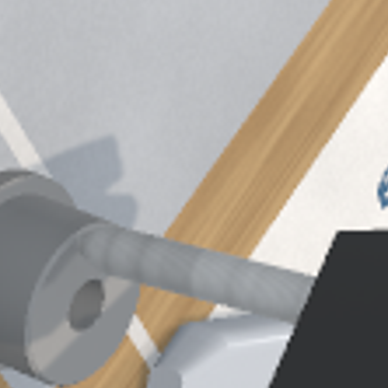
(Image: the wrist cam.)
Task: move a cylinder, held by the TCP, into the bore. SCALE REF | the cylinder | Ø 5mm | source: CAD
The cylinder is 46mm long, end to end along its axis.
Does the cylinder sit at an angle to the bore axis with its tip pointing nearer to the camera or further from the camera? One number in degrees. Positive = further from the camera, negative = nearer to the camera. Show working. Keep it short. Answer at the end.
If it were straight, the cylinder would be seen about 55° from end-on
It's seen about 59° from end-on
Its rear end leans 59 - 55 = 4° further from the camera, so its tip points nearer to the camera
Answer: -4
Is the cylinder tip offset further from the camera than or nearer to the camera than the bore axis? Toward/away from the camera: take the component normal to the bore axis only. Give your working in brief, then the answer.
Tip at (80, 242), bore at (87, 306)
Gap along the axis ≈ 0.3 mm
Pushed straight in, it lands at (78, 241)
Its miss has a component of 33.1 px nearer to the camera
Scale that way ≈ 5.76 px/mm
Offset = 33.1 / 5.76 = 5.7 mm
Answer: nearer
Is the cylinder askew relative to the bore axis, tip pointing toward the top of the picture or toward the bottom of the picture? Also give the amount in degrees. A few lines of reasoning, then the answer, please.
Tip at (80, 242)
20 mm back along its center line: (256, 287)
If it were straight, that would be at (242, 305)
The difference has a component of 21.4 px toward the top of the picture
At about 10.39 px/mm, that's 21.4 / 10.39 = 2.1 mm
Its rear end leans asin(2.1 / 20) = 6° that way, so its tip points toward the bottom of the picture
Answer: down, 6°
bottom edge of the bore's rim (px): (77, 331)
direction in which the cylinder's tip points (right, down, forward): [-0.92, -0.23, 0.32]
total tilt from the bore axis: 7°
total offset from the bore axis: 8.1 mm
